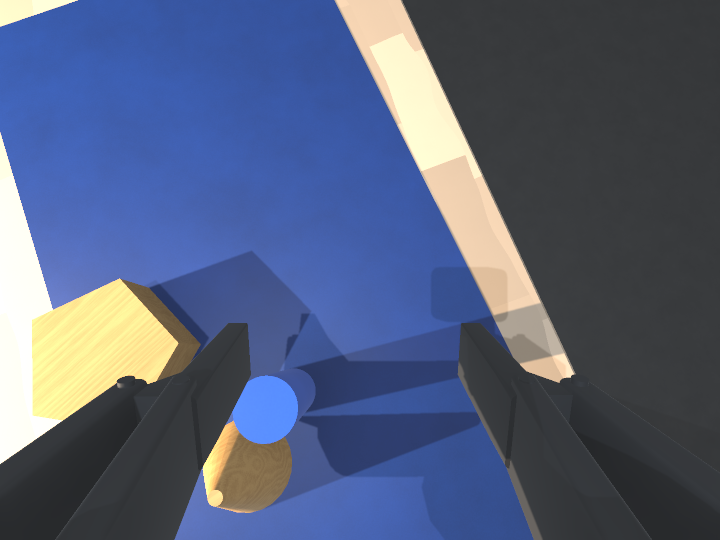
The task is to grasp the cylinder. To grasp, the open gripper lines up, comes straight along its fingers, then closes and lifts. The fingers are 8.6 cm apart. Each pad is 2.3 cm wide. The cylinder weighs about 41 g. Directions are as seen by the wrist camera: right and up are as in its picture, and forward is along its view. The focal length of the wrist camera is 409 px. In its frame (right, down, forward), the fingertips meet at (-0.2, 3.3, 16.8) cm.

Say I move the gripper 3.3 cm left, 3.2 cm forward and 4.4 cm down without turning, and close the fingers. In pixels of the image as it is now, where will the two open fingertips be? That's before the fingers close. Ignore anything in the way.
(199, 427) and (375, 426)

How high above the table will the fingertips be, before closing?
4.6 cm

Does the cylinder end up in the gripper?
Yes
